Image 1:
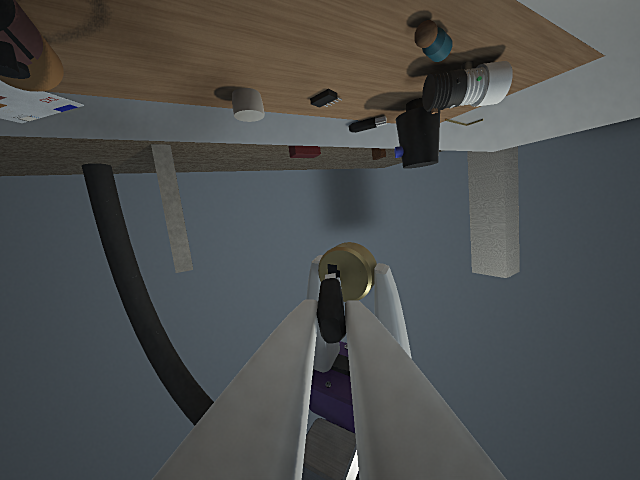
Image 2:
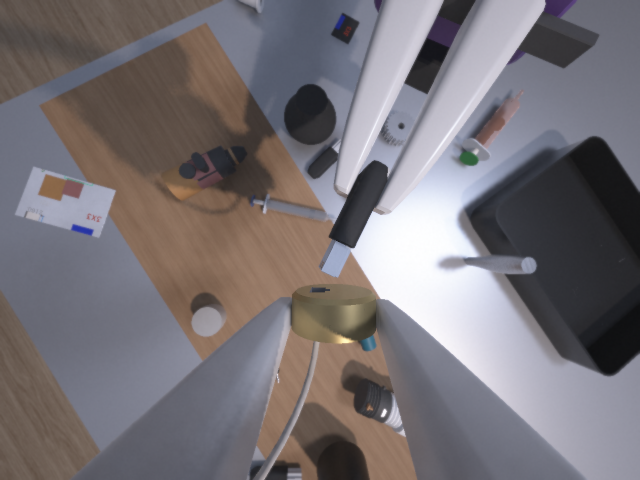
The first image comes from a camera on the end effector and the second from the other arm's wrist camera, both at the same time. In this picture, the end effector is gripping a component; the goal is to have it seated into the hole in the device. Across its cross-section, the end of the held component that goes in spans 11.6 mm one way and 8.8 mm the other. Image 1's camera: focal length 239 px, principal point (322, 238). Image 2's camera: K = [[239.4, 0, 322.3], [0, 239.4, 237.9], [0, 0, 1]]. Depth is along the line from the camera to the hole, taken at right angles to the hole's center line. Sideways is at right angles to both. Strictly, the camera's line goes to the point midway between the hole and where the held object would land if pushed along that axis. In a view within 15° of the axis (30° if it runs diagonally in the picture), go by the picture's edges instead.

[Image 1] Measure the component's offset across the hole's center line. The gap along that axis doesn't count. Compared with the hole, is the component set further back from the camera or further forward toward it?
Further forward
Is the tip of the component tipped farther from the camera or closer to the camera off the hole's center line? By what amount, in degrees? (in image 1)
20° farther
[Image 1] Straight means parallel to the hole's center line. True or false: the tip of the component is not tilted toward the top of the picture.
False
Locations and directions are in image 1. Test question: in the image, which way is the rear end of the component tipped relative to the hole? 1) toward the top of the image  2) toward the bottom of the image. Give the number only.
2
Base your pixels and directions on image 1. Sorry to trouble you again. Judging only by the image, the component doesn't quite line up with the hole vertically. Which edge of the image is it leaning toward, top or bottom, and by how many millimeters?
Bottom, 4.6 mm
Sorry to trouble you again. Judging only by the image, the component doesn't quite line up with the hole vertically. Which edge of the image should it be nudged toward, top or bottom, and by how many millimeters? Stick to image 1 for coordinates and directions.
Top, 4.6 mm
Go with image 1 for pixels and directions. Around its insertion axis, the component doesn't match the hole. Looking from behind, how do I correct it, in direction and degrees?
Clockwise by 11°
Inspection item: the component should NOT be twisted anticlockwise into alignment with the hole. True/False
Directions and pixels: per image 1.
True
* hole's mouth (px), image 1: (332, 272)
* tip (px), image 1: (331, 282)
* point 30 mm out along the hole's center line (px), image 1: (309, 289)
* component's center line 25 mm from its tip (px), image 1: (331, 299)
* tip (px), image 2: (326, 272)
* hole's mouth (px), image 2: (318, 289)
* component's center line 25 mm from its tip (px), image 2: (349, 223)
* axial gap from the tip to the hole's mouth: 0.88 cm
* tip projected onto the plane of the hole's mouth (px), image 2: (325, 291)
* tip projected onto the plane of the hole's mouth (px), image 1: (337, 277)
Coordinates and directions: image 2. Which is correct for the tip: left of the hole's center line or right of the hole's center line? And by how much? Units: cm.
0.37 cm right
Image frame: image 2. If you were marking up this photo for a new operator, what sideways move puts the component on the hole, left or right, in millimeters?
Left, 3.7 mm
